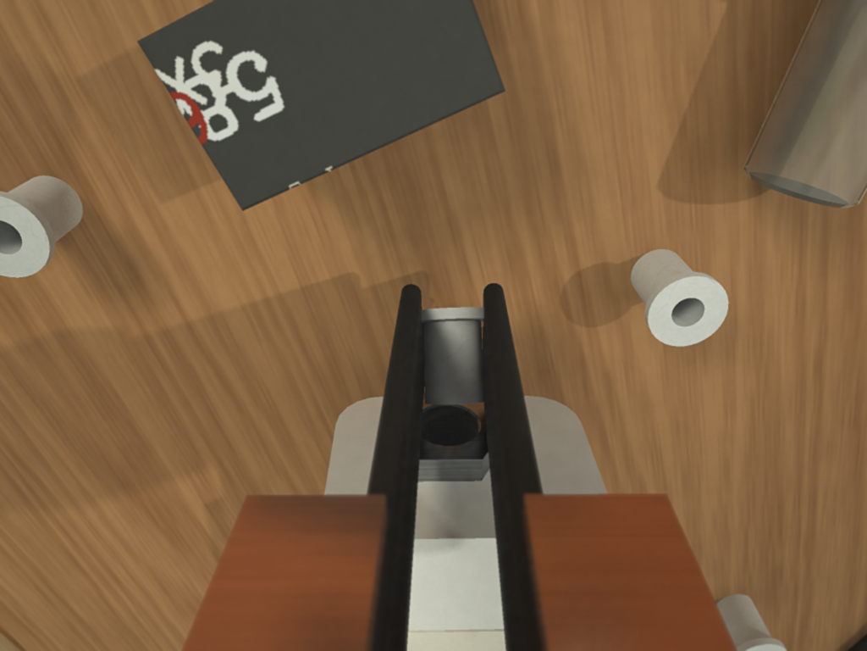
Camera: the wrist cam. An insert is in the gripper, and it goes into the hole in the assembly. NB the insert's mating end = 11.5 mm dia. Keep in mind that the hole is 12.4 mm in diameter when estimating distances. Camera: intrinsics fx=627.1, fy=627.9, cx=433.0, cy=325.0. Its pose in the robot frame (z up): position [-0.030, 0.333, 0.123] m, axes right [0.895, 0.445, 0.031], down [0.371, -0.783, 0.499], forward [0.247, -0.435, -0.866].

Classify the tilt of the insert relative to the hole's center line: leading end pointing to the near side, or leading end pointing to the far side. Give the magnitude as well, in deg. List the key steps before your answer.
If it were straight, the insert would be seen about 53° from end-on
It's seen about 86° from end-on
Its rear end leans 86 - 53 = 33° to the far side, so its leading end points to the near side
Final answer: Near side, 33°
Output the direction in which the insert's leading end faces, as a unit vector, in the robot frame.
[0.39, -0.74, 0.55]
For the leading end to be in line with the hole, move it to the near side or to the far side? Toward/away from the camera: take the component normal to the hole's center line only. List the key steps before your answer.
Leading end at (454, 402), hole at (447, 423)
Gap along the axis ≈ 4.5 mm
Pushed straight in, it lands at (453, 420)
Its miss has a component of 2.9 px to the far side
Scale that way ≈ 3.21 px/mm
Offset = 2.9 / 3.21 = 0.9 mm
Final answer: Near side
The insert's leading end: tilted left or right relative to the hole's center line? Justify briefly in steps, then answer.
Leading end at (454, 402)
10 mm back along its center line: (452, 350)
If it were straight, that would be at (456, 359)
The difference has a component of 4.1 px left
At about 5.26 px/mm, that's 4.1 / 5.26 = 0.8 mm
Its rear end leans asin(0.8 / 10) = 5° that way, so its leading end points right
Final answer: Right
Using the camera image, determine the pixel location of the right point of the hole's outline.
(478, 425)
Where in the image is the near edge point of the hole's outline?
(446, 444)
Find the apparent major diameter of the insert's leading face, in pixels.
59 px
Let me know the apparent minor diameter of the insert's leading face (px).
4 px
